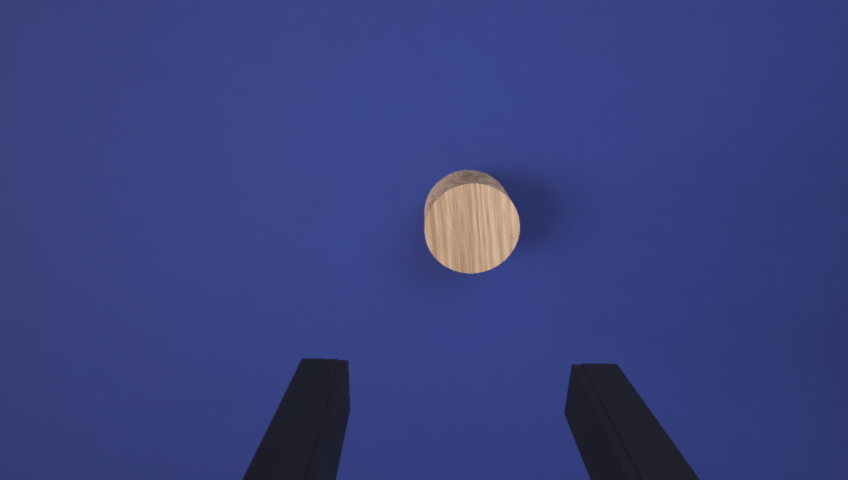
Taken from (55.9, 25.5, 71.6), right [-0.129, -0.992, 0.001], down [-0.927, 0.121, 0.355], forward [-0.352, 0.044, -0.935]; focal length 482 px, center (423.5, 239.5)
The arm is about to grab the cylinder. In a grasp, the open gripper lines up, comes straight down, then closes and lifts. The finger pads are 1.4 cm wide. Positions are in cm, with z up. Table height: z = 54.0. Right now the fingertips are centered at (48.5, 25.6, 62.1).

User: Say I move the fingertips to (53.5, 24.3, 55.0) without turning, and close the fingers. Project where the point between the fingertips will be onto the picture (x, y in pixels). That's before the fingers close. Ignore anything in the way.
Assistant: (465, 127)

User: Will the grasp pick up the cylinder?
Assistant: No
